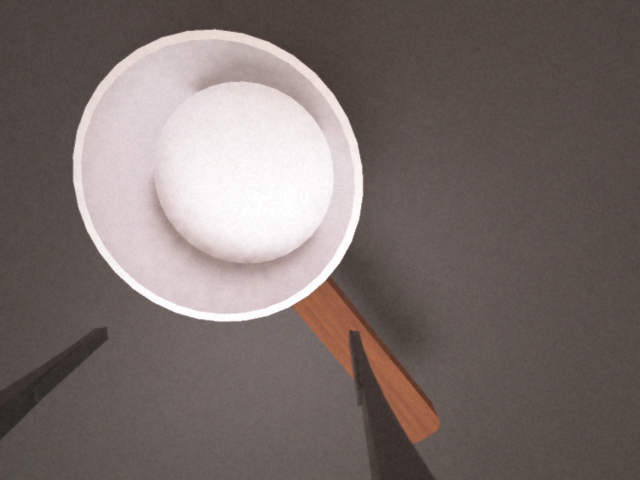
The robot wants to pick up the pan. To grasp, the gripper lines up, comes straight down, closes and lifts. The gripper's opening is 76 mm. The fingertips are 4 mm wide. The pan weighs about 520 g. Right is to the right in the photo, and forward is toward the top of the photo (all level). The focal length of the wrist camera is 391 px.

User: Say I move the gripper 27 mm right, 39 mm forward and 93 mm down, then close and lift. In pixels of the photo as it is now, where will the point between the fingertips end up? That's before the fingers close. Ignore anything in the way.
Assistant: (316, 183)

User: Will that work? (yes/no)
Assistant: yes
